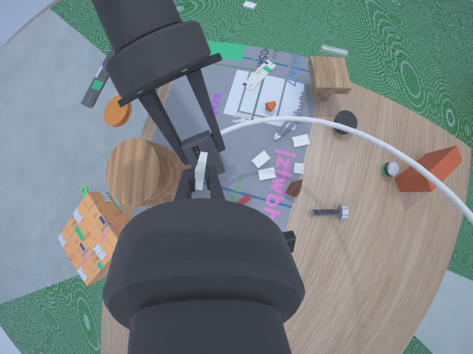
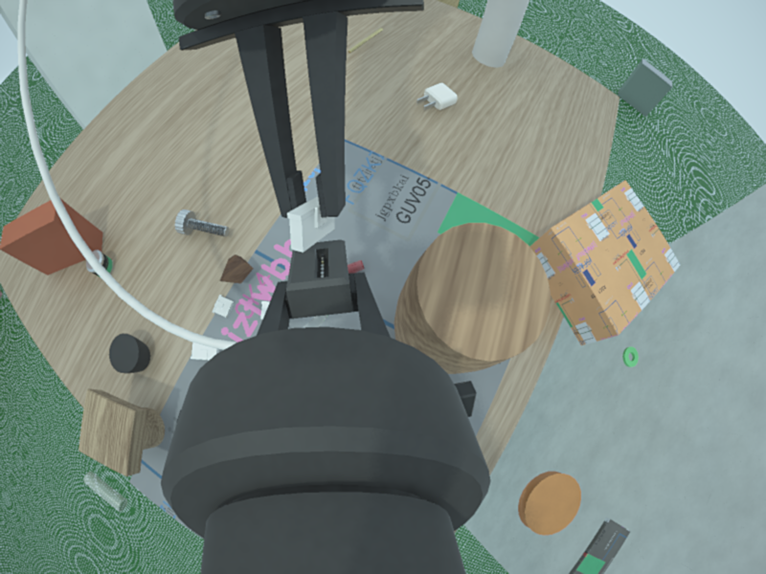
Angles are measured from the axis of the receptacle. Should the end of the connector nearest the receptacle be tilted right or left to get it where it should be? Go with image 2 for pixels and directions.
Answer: right

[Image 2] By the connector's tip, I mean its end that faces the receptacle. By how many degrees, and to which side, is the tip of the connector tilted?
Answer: 6° to the left

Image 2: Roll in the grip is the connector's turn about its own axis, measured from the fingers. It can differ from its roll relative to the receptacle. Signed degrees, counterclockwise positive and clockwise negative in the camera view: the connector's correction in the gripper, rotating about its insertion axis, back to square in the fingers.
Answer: 15°

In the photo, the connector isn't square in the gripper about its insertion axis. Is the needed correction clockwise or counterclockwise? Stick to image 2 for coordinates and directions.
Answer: Counterclockwise

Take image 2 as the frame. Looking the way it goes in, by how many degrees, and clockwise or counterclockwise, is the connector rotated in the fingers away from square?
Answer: It's rotated 15° clockwise away from square.

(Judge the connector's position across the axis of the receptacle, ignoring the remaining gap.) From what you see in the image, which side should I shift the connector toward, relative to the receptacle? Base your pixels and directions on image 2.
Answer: The right

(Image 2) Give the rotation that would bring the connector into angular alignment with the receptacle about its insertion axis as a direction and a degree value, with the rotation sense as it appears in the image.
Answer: anticlockwise 31 deg

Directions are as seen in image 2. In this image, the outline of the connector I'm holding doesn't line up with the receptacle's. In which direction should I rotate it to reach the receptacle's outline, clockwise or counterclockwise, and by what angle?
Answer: Counterclockwise, 31°.

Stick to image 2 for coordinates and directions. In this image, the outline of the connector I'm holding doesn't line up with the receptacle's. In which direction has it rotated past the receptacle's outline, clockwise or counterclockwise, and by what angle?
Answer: Clockwise, 31°.
